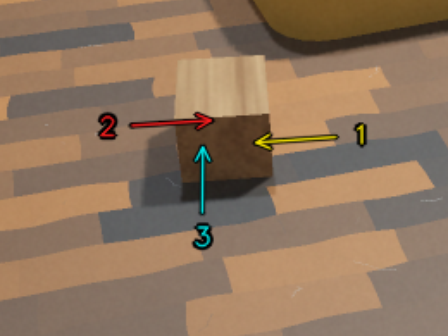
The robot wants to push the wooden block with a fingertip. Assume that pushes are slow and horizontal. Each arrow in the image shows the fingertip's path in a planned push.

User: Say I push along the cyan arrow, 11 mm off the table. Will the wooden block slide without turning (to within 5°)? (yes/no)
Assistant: no
